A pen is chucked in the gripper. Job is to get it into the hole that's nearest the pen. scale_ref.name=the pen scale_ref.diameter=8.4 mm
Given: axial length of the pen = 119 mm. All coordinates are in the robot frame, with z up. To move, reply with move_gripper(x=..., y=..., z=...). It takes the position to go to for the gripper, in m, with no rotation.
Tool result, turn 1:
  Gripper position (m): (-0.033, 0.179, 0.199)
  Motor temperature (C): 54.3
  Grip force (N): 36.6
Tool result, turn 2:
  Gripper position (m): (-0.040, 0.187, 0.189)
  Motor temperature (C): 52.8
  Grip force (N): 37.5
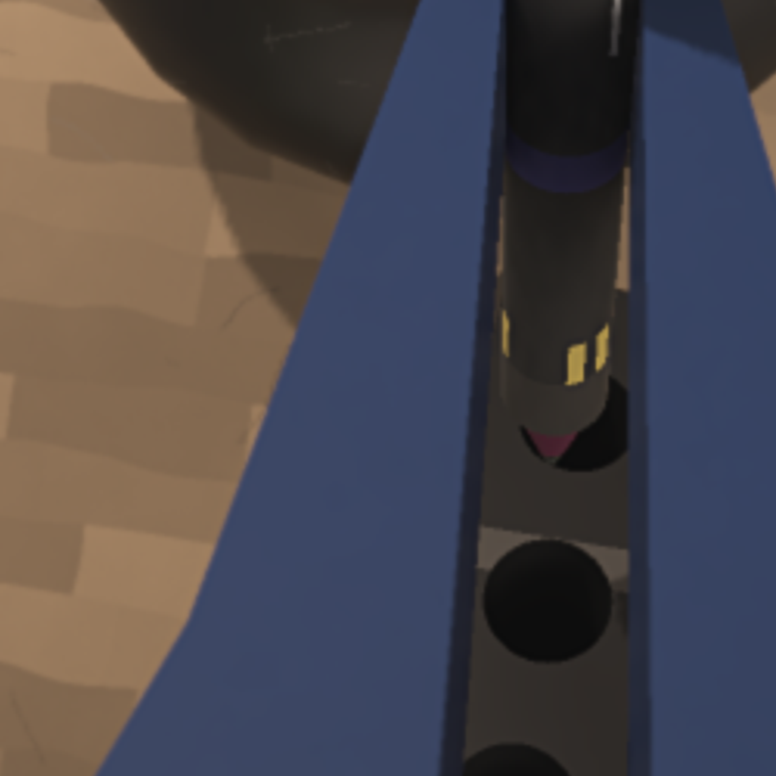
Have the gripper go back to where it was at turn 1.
move_gripper(x=-0.033, y=0.179, z=0.199)
